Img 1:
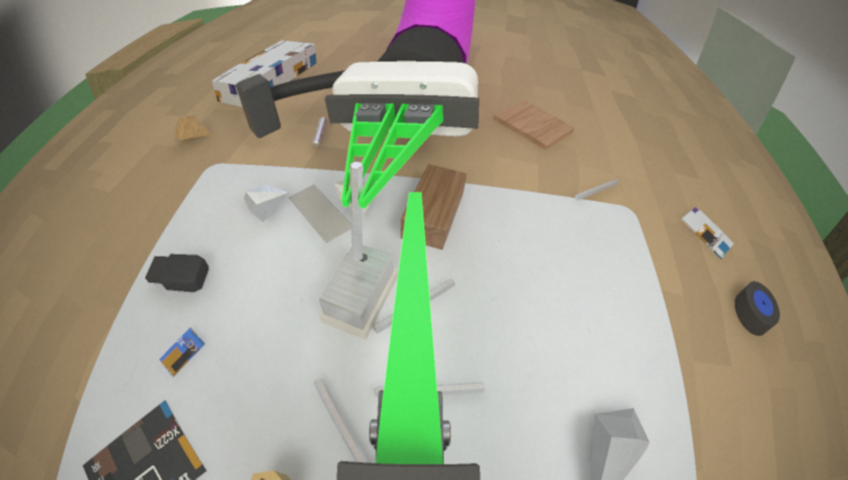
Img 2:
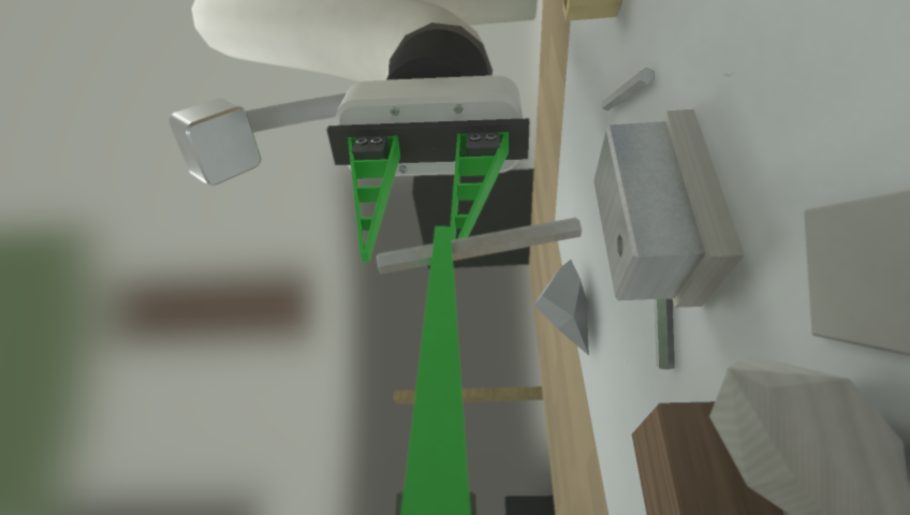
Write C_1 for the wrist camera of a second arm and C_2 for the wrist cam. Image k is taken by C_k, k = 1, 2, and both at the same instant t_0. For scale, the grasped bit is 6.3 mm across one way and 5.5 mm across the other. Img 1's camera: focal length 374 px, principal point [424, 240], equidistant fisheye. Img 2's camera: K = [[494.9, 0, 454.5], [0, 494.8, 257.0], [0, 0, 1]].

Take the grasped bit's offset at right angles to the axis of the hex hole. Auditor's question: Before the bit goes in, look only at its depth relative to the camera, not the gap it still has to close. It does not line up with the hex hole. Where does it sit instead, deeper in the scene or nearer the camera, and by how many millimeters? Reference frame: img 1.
Nearer the camera, 7.7 mm
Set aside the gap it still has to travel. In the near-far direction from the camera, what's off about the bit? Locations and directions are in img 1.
It's too near the camera.
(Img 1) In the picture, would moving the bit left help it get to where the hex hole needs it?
No
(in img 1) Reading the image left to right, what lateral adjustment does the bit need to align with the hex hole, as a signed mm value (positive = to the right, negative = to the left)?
+3.1 mm
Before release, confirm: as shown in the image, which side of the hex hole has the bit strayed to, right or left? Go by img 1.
Left
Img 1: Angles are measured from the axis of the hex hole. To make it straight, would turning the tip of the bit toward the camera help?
No
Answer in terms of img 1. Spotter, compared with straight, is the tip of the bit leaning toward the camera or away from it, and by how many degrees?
Toward the camera, 7.8°
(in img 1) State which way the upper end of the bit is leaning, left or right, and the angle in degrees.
Right, 4.7 degrees
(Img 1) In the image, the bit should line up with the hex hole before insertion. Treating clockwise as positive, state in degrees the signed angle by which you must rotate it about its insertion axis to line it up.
+12.6°
